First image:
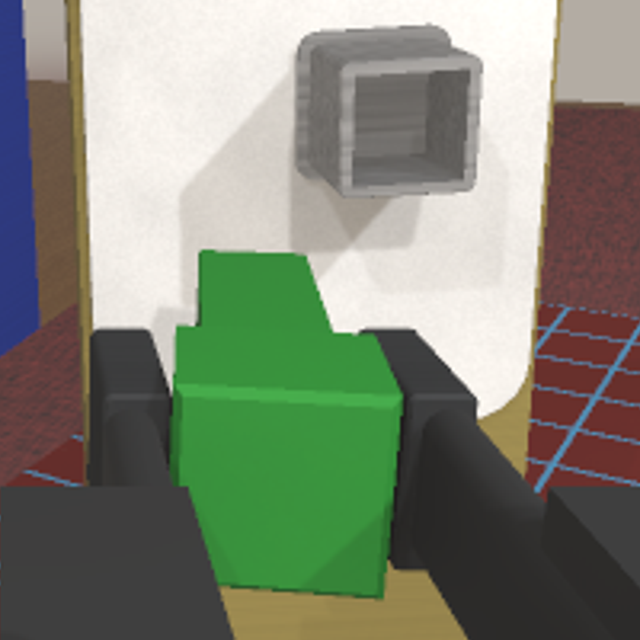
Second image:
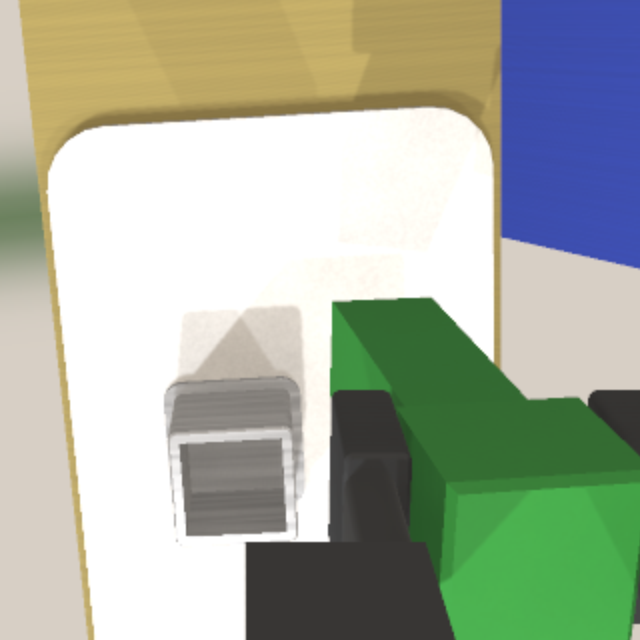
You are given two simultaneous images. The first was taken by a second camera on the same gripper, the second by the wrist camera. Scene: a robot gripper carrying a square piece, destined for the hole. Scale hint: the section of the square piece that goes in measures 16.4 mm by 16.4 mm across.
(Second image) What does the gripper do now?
Swing the square piece's tail end 8° left and 4° toward the camera, pivoting on its leading end. Twist it 3° counterclockwise, as seen from its tail end. Shift the square piece 27 mm left and 24 mm away from the camera. Then push it straight in.
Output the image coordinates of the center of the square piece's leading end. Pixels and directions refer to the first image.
[249, 301]
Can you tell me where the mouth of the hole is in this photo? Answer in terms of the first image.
[410, 129]
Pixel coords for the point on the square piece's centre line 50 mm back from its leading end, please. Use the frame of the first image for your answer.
[268, 421]
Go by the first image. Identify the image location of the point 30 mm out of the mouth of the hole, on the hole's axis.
[483, 176]
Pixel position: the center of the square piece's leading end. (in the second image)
[380, 346]
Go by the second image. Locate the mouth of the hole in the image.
[233, 488]
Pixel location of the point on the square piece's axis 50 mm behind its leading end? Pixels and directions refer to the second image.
[481, 487]
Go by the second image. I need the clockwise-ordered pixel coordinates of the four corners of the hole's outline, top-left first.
[179, 443], [281, 438], [287, 532], [186, 537]
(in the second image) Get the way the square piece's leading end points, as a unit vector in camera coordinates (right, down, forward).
[-0.15, -0.33, 0.93]
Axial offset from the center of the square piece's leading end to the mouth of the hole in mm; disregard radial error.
4 mm
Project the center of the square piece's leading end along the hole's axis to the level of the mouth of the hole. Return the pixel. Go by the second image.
[377, 339]
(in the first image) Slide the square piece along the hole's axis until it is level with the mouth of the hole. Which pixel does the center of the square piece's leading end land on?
[244, 293]
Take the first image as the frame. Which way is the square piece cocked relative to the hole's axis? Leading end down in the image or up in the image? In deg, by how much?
Down, 3°
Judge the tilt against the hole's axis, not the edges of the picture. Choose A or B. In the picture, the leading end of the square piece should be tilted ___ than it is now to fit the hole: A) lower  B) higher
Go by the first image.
B
